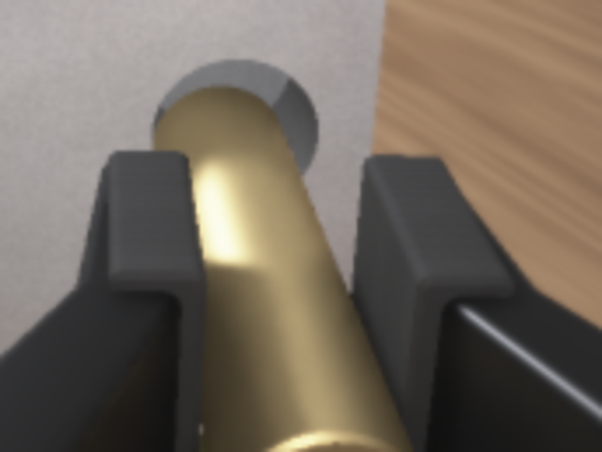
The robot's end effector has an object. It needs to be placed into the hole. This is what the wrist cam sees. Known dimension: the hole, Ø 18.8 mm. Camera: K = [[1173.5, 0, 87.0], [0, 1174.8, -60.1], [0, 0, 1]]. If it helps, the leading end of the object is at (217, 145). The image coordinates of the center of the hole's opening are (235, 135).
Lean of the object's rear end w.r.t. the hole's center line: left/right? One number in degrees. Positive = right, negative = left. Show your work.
Leading end at (217, 145)
30 mm back along its center line: (265, 311)
If it were straight, that would be at (250, 306)
The difference has a component of 13.9 px right
At about 11.37 px/mm, that's 13.9 / 11.37 = 1.2 mm
Its rear end leans asin(1.2 / 30) = 2° that way, so its leading end points left
Final answer: 2
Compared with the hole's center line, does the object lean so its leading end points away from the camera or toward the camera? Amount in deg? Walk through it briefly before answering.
If it were straight, the object would be seen about 28° from end-on
It's seen about 30° from end-on
Its rear end leans 30 - 28 = 2° away from the camera, so its leading end points toward the camera
Final answer: Toward, 2°
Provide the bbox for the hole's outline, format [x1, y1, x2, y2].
[152, 59, 318, 208]
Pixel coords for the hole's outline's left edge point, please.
(153, 152)
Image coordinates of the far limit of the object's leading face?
(230, 200)
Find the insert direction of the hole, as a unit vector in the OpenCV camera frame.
[0.01, -0.31, 0.95]
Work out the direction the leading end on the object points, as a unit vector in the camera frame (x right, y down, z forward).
[-0.04, -0.32, 0.95]
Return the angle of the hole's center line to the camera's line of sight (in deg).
28°
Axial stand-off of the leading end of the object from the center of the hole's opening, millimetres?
0.5 mm
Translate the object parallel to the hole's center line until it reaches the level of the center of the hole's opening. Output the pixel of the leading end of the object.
(217, 143)
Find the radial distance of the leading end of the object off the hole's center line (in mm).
2.2 mm
